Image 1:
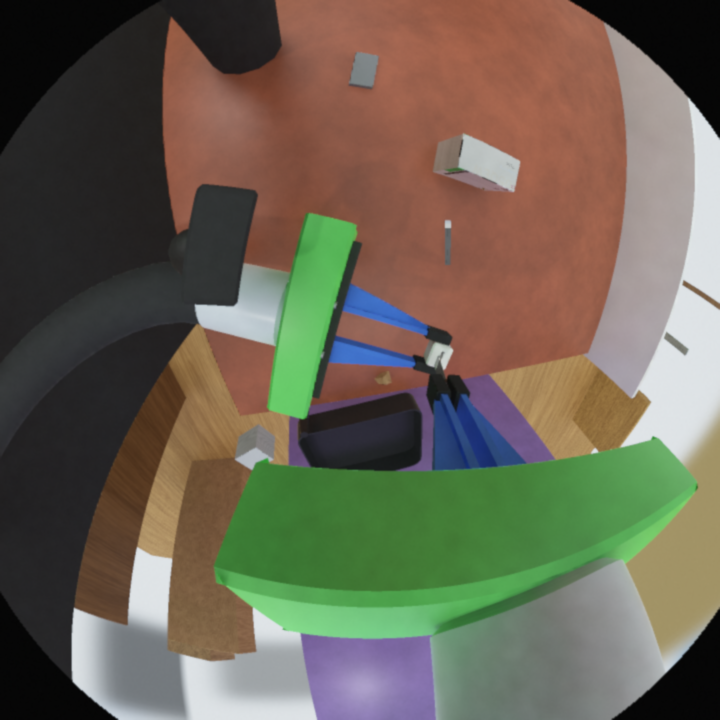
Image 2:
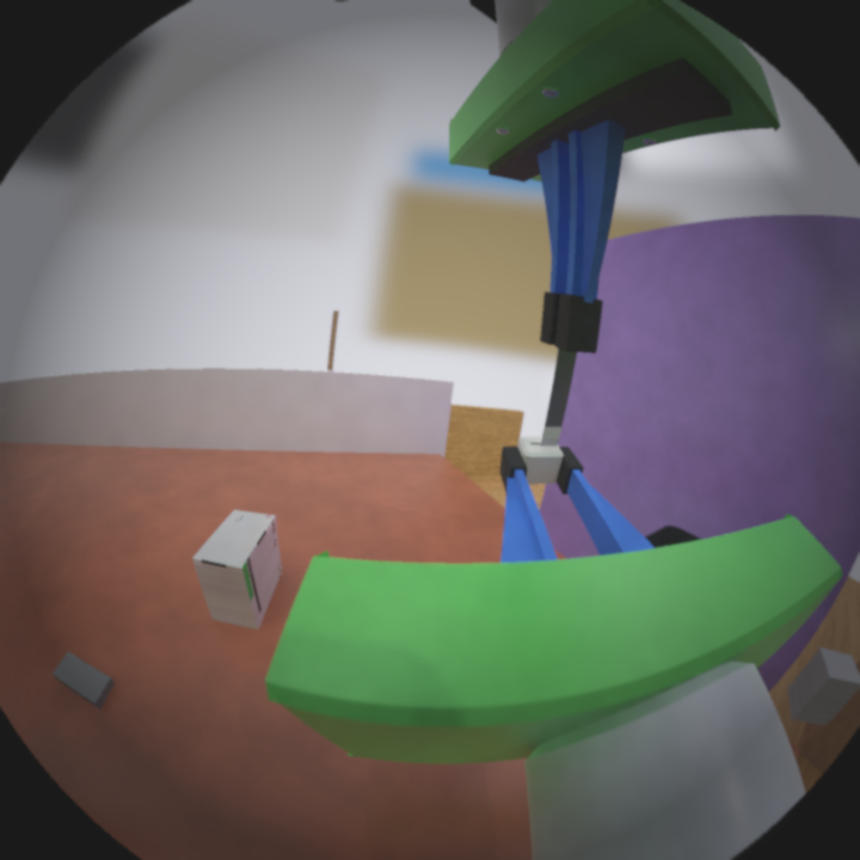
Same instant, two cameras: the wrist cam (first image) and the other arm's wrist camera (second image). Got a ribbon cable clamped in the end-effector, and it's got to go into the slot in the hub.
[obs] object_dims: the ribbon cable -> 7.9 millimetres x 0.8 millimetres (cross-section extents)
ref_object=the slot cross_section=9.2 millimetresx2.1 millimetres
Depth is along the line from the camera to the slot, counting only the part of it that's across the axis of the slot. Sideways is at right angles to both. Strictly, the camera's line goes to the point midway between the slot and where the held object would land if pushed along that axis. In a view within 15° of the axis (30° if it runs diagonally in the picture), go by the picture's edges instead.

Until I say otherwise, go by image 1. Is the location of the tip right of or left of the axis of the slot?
Left

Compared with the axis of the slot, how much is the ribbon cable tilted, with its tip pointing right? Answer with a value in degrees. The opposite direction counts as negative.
3

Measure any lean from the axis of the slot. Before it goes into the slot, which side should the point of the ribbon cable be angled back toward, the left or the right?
It should be angled back toward the left.

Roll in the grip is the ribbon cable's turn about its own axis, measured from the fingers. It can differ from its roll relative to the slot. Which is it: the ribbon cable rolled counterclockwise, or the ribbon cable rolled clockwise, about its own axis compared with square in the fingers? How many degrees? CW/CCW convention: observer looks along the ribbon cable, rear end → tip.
Clockwise, 14°

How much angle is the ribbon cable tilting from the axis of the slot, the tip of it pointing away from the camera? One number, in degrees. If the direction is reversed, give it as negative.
5

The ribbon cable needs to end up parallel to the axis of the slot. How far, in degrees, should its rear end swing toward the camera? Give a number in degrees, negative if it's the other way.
-5
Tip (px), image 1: (436, 360)
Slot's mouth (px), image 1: (440, 357)
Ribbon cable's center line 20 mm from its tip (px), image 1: (439, 370)
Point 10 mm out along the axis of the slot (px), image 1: (443, 363)
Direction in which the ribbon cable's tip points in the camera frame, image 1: [0.16, -0.37, 0.91]
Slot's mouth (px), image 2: (540, 443)
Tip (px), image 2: (548, 445)
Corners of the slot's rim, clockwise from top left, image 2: (530, 442), (549, 442), (551, 444), (531, 444)
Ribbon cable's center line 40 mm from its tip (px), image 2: (566, 360)
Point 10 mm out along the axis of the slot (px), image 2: (544, 423)
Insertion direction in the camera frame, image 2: [0.00, 0.85, 0.53]
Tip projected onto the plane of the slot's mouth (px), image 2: (548, 446)
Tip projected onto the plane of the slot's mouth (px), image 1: (436, 360)
